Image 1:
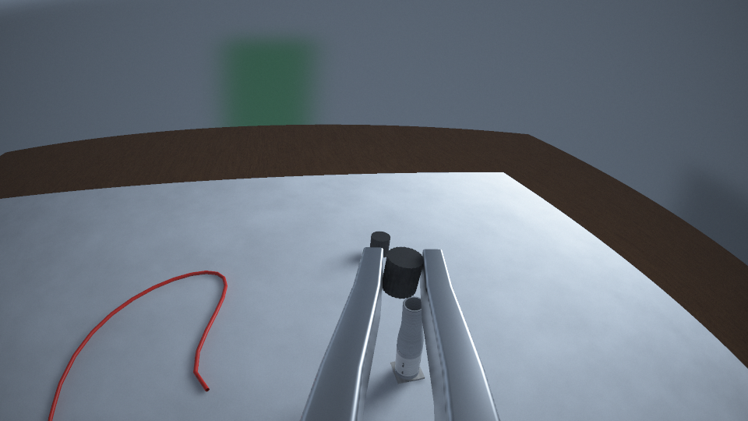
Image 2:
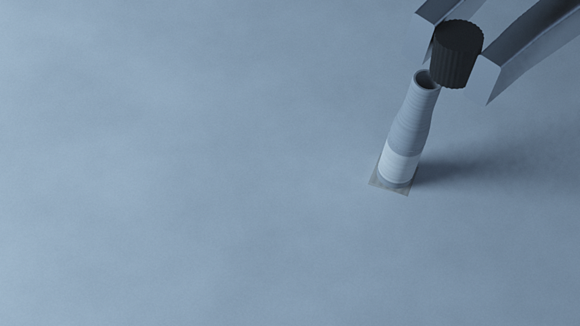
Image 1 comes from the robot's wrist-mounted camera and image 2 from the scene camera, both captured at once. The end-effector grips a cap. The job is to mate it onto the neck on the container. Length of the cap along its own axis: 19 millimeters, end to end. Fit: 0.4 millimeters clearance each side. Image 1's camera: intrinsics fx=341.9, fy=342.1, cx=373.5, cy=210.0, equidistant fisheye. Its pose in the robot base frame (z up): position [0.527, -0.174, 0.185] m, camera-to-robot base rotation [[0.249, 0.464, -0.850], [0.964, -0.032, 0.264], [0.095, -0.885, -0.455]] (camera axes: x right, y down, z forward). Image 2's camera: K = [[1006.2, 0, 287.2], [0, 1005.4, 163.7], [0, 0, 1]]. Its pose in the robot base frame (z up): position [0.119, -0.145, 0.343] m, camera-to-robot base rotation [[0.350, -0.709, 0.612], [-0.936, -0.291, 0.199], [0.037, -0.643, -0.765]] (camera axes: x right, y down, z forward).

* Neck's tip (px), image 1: x=414, y=303
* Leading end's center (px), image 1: x=398, y=287
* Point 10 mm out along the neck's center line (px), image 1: x=415, y=290
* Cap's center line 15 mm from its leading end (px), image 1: x=404, y=263
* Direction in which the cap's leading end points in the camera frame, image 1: [-0.14, 0.88, 0.45]
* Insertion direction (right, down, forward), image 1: [0.00, 0.88, 0.48]
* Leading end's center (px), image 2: x=453, y=72
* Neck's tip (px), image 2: x=427, y=80
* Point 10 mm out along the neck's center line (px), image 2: x=434, y=62
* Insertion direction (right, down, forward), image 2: [-0.13, 0.61, 0.78]
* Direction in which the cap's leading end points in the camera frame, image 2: [0.00, 0.66, 0.75]
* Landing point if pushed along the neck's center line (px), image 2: x=445, y=92
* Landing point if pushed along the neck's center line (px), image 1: x=398, y=302
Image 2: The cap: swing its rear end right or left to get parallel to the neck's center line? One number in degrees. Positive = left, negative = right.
-8
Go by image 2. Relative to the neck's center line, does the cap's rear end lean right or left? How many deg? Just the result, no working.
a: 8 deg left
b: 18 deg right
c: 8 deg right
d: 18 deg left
a
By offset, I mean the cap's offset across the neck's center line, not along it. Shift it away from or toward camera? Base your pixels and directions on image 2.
Away
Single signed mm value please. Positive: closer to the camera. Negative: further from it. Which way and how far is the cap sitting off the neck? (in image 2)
3.2
